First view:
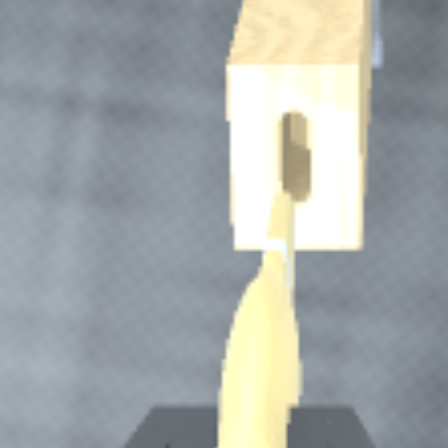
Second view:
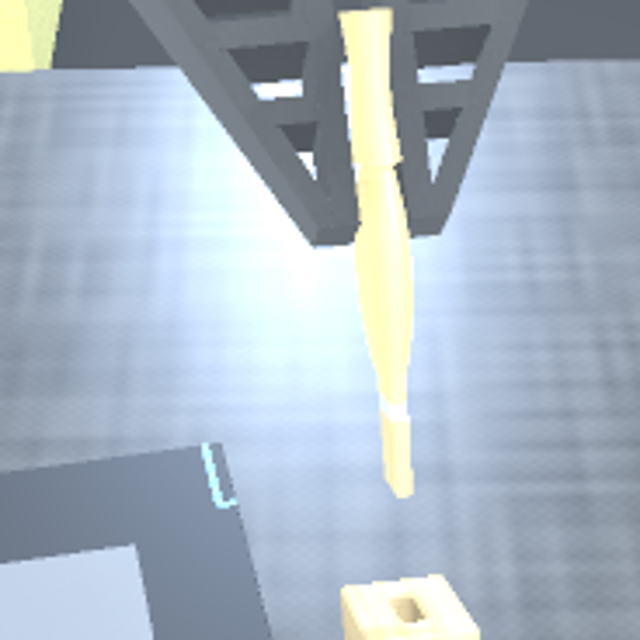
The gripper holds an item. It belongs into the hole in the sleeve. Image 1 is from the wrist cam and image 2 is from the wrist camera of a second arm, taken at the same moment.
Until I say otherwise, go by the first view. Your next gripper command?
It's lined up and straight, so guide it straight in.
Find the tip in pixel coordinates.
(284, 235)
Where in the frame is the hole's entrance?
(295, 160)
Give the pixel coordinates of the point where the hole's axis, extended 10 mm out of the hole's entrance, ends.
(288, 206)
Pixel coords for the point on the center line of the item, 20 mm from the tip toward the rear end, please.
(267, 352)
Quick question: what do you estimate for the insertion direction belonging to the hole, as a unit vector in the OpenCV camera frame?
[0.00, -0.33, 0.95]
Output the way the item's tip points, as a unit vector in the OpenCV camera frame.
[0.00, -0.33, 0.95]
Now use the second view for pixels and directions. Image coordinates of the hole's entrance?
(407, 606)
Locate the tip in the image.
(398, 486)
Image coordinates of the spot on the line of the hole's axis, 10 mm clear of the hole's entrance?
(401, 530)
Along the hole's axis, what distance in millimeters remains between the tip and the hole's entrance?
16 mm
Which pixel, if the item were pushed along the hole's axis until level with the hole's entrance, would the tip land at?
(407, 606)
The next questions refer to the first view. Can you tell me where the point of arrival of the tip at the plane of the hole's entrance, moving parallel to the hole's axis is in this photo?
(295, 160)
